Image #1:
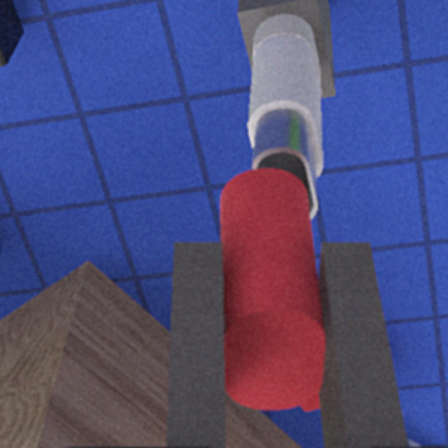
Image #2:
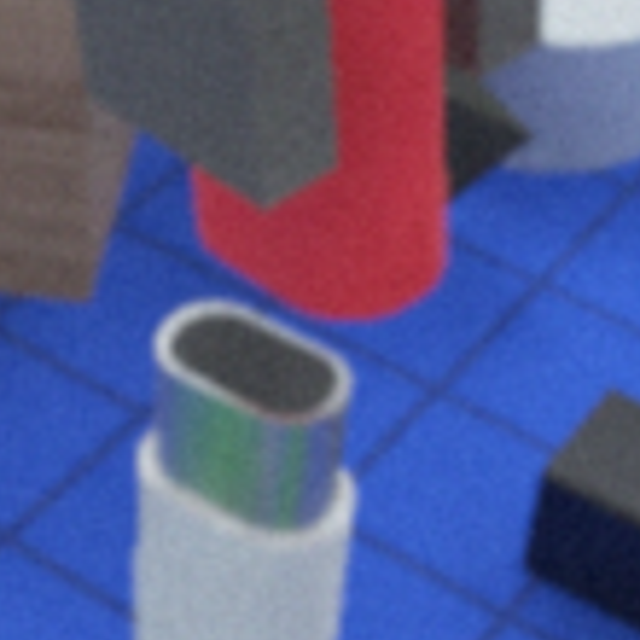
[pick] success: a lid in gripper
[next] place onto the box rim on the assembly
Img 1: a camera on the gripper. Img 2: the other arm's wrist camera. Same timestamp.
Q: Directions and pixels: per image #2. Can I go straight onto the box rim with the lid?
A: Not yet. Tilt the lid's tail end 6° right, pivoting on its leading end. Twist it 13° counterclockwise, as seen from its tail end. Shift the lid 4.5 mm left. Then slide it straight on.
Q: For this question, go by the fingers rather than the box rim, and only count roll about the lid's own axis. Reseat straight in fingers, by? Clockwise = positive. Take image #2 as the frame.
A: +2°
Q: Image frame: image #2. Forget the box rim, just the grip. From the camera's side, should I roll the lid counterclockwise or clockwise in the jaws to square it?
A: clockwise
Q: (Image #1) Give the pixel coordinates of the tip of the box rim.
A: [285, 188]
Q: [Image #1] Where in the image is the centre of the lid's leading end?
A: [263, 218]
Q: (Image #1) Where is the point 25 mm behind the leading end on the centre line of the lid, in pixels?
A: [271, 338]
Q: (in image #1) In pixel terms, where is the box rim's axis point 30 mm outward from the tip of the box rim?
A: [283, 306]
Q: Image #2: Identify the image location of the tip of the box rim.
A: [253, 362]
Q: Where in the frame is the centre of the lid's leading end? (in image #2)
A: [320, 242]
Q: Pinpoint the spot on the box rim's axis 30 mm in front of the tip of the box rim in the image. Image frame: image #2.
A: [272, 56]
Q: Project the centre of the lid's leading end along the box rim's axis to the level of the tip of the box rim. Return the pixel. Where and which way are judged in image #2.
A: [309, 364]
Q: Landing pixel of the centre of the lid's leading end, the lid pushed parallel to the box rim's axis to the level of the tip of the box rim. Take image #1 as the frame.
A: [265, 172]
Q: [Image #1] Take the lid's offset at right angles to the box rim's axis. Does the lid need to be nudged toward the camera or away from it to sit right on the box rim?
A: Away from it
